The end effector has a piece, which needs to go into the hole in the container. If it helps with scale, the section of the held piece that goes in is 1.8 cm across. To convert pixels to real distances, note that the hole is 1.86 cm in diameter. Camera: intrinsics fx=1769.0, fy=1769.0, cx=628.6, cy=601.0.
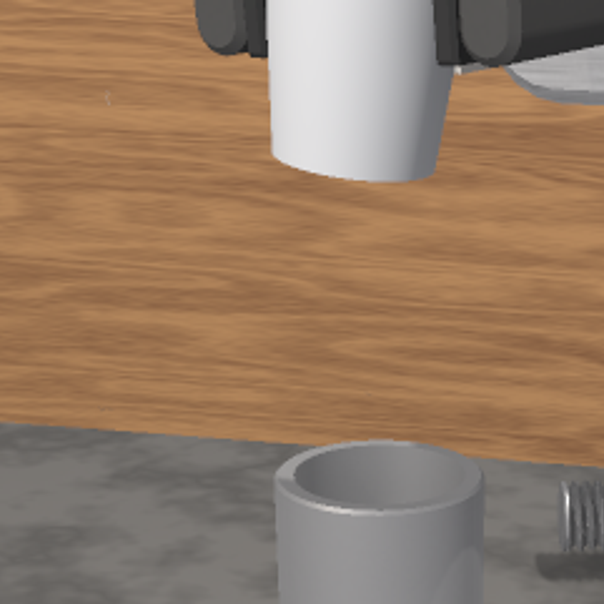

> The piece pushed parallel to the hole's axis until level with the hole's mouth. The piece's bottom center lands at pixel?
[361, 500]
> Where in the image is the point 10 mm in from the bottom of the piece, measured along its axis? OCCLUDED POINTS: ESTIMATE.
[362, 54]
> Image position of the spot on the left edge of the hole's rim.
[293, 474]
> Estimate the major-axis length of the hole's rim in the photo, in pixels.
171 px
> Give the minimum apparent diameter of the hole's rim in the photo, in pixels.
59 px
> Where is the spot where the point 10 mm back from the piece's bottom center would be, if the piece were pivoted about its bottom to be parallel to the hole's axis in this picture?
[351, 53]
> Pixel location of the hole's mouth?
[380, 473]
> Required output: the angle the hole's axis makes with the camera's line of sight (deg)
70°
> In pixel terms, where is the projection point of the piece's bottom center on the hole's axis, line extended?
[374, 145]
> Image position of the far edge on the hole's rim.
[379, 445]
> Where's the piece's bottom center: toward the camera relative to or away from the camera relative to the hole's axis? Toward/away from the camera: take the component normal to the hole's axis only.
toward
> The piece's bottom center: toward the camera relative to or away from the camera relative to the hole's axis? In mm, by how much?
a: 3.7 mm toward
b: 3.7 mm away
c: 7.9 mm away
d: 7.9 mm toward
d
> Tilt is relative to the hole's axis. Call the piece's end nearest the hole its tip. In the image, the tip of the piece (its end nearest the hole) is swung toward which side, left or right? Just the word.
left
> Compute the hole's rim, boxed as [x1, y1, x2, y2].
[293, 445, 465, 504]
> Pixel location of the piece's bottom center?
[354, 160]
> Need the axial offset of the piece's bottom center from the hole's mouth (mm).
35.1 mm
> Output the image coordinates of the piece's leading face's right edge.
[434, 169]
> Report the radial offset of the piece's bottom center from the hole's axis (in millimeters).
8.2 mm
